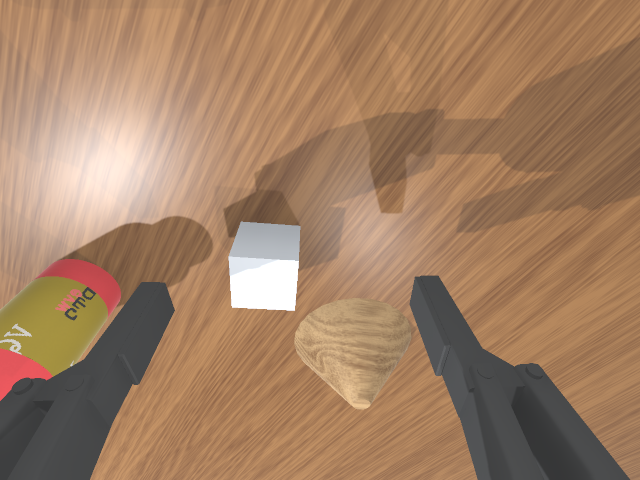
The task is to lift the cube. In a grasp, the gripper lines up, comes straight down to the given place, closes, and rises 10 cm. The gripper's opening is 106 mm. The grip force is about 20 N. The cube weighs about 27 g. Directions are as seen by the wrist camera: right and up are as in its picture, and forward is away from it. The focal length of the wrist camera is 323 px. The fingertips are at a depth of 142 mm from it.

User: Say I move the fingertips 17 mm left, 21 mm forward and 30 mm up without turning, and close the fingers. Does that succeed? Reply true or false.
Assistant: true
